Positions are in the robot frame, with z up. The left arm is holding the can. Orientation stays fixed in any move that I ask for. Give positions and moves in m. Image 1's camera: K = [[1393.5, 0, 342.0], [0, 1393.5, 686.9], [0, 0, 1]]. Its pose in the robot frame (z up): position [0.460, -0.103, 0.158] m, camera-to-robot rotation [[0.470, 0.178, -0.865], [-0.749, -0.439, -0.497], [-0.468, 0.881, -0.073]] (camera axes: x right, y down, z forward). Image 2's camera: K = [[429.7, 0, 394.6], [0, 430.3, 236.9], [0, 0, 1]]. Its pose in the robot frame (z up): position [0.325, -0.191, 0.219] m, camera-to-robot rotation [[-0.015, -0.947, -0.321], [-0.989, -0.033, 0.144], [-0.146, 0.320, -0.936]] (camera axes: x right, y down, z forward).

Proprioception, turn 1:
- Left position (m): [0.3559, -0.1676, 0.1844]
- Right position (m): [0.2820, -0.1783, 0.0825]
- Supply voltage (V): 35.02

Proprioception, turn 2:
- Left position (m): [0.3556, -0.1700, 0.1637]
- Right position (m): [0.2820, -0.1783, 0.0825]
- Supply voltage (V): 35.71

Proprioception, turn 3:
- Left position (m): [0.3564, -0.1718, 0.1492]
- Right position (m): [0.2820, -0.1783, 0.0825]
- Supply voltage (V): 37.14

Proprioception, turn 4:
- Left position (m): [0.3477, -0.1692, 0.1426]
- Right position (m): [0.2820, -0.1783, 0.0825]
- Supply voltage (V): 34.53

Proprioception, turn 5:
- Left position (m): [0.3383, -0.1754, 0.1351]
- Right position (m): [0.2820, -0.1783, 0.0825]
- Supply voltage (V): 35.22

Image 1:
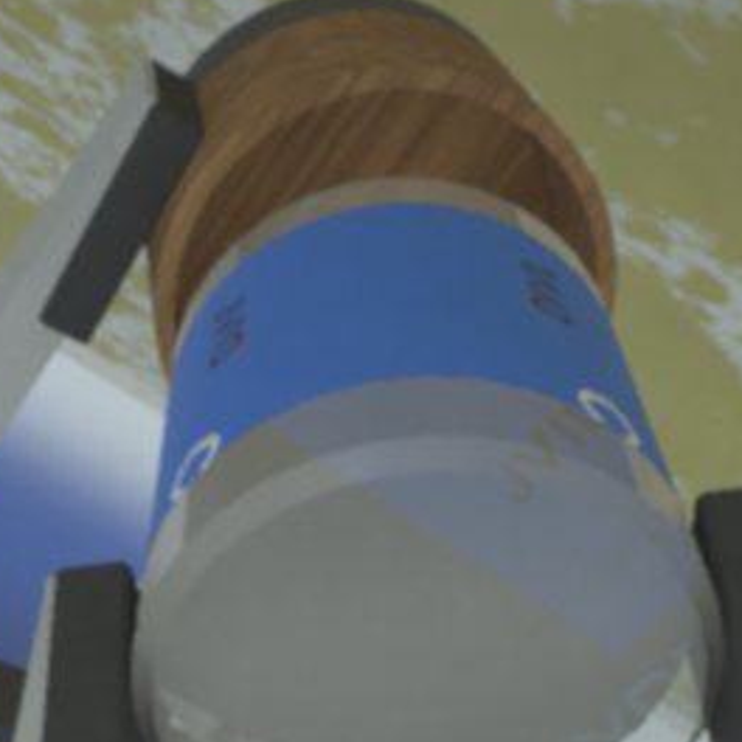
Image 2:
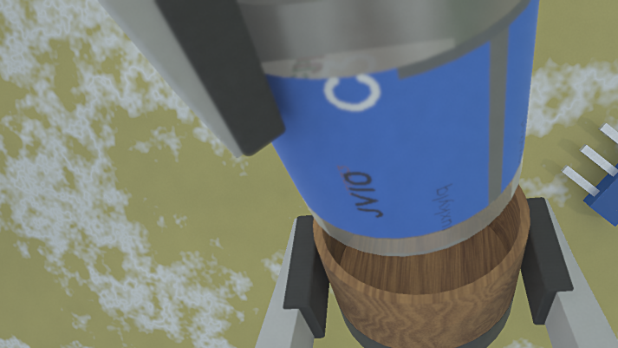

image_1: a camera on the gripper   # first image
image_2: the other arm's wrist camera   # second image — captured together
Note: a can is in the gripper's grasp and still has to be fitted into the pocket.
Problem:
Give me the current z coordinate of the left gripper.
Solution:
0.1351 m

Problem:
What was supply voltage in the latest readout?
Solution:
35.22 V

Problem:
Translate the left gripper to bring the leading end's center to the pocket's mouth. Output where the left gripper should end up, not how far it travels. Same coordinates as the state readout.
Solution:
[0.3236, -0.1765, 0.1222]
